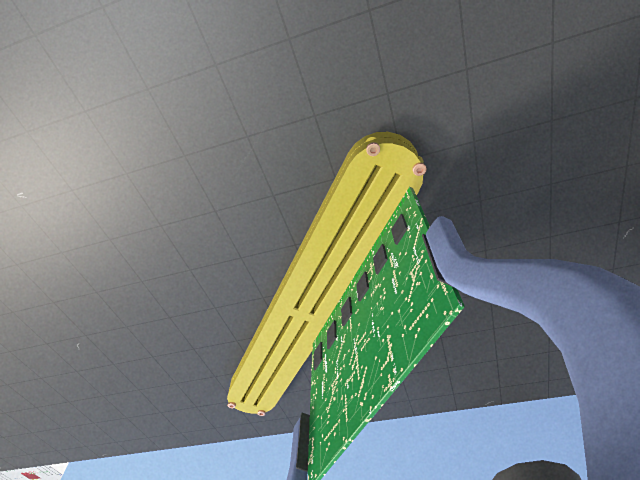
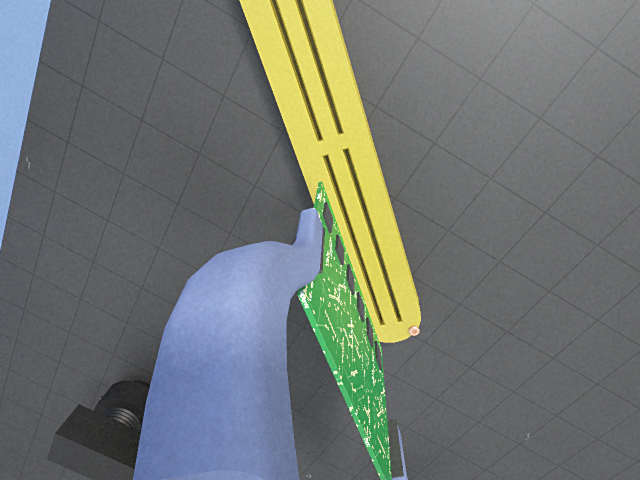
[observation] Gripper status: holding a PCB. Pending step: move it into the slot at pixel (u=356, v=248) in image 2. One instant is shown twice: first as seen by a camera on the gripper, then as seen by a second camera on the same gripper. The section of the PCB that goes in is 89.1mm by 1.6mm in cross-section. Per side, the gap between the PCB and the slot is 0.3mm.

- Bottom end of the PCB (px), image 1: (356, 274)
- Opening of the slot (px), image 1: (349, 253)
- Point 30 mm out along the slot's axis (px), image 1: (351, 299)
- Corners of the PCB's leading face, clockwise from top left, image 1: (406, 191), (410, 192), (317, 341), (314, 340)
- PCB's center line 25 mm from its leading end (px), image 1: (360, 313)
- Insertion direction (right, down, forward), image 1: [0.04, -0.61, 0.79]
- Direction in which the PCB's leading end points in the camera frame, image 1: [0.02, -0.52, 0.85]
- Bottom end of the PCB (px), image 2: (353, 274)
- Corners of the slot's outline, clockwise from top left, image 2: (323, 160), (328, 159), (383, 322), (379, 323)
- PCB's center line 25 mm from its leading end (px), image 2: (353, 313)
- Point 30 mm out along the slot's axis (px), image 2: (352, 282)
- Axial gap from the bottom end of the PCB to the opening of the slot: 17.7 mm
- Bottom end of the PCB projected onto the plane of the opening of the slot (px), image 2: (355, 255)
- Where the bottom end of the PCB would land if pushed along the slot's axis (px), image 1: (355, 249)
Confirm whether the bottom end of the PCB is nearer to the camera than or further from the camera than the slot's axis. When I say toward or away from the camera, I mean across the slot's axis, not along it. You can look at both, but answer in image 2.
Further
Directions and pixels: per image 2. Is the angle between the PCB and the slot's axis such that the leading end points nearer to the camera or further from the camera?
Nearer
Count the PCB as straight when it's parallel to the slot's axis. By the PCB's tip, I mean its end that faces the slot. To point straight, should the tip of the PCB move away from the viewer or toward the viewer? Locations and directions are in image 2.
away
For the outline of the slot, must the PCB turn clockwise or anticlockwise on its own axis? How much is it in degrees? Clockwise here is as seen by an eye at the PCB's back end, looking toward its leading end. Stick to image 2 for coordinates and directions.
1° anticlockwise
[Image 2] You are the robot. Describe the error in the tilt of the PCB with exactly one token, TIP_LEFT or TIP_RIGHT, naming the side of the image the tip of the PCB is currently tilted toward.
TIP_LEFT
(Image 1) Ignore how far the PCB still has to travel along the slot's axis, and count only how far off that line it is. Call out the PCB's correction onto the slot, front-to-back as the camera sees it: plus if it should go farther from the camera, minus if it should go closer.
+2.5 mm
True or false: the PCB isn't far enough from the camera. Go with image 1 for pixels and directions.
True
